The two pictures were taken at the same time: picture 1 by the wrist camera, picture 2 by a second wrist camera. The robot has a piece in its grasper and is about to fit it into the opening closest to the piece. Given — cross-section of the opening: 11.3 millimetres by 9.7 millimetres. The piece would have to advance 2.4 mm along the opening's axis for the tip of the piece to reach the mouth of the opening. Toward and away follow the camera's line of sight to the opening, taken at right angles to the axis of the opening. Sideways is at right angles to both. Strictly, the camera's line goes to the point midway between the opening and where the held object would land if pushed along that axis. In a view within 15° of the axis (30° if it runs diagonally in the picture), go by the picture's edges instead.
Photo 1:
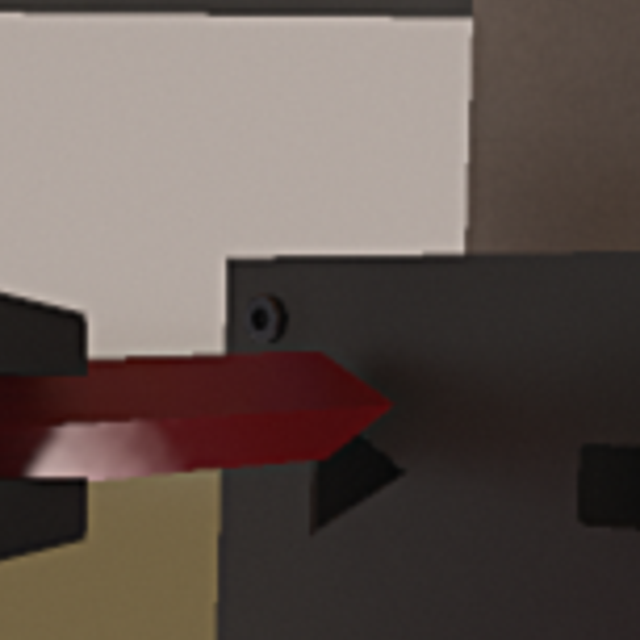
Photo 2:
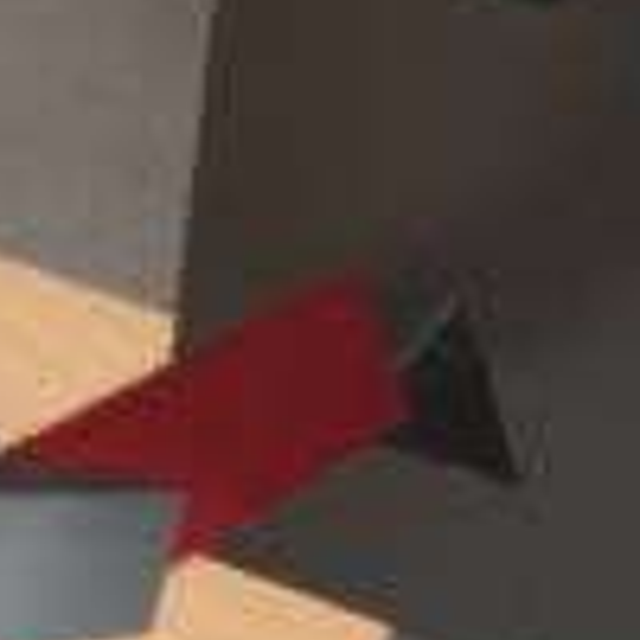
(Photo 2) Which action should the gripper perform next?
Swing the piece's rear end 2° up in the image and 2° away from the camera, pivoting on its tip. Twist it 2° clockwise, as seen from its rear end. Move the piece 0.52 cm down in the image and 0.25 cm towards the camera. Then push it straight in.
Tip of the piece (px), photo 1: [346, 404]
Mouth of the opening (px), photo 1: [342, 467]
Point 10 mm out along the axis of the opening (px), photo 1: [260, 469]
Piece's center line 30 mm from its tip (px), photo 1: [67, 422]
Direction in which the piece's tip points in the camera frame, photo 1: [0.62, -0.05, 0.78]
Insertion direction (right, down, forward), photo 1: [0.62, 0.00, 0.79]
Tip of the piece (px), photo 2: [344, 353]
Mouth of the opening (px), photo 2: [440, 407]
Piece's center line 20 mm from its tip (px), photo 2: [165, 456]
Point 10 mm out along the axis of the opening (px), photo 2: [353, 455]
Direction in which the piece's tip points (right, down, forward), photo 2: [0.37, -0.31, 0.88]
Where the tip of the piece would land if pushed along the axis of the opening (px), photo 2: [364, 343]
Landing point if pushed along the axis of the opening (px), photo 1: [364, 405]
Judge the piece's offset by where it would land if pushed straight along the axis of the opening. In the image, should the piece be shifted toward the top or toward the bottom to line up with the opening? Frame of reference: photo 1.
Toward the bottom
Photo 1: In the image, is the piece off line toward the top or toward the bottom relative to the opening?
Toward the top
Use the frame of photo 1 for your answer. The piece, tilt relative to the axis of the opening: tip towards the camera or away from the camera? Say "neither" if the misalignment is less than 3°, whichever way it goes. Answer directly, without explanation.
neither
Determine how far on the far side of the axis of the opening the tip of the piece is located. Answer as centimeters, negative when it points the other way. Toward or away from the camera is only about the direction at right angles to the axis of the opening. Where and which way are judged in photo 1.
-0.25
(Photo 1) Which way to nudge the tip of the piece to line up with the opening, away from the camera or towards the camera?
Away
